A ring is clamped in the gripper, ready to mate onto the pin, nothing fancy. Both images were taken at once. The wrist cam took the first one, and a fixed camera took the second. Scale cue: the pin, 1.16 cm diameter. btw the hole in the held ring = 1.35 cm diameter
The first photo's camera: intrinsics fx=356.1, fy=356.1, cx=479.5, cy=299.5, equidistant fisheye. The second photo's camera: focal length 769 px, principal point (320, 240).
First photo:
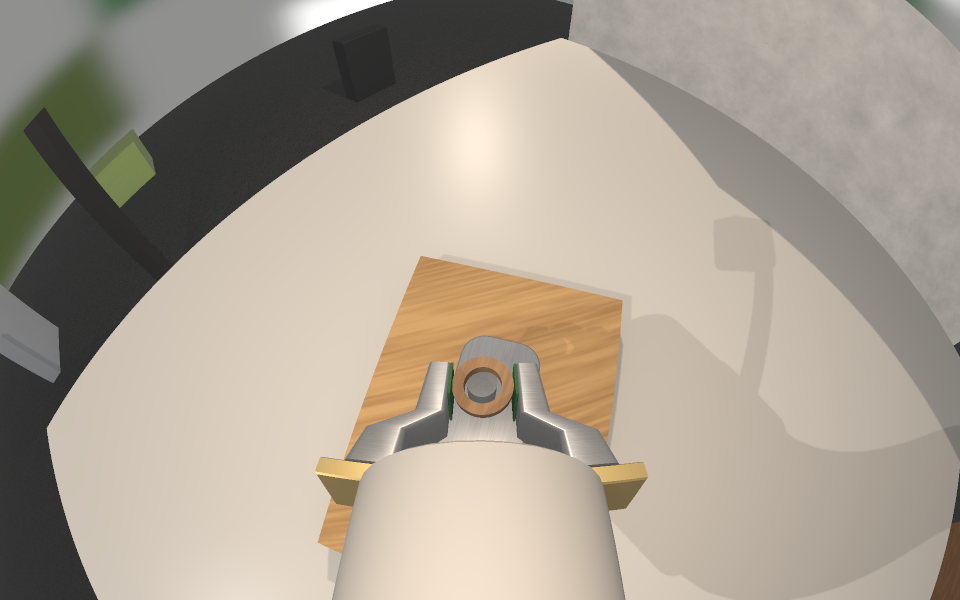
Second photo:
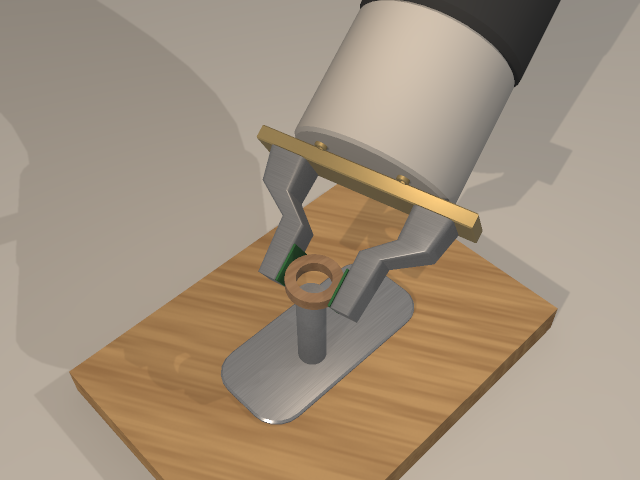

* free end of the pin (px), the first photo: (481, 381)
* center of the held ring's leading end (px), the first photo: (483, 389)
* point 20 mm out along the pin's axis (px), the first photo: (481, 364)
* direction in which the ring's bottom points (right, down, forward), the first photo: [0.05, 0.52, 0.85]
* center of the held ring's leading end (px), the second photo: (314, 285)
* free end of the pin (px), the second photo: (310, 295)
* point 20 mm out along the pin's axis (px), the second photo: (309, 260)
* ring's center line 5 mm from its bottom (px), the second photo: (314, 277)
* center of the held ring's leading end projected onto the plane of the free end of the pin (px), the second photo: (314, 288)
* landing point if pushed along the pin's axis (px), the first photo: (483, 390)
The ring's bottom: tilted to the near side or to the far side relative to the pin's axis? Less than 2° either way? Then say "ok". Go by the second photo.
far side
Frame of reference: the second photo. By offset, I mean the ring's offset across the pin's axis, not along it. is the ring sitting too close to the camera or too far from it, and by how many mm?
too far from the camera, 3.0 mm
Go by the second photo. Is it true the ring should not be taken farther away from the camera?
Yes
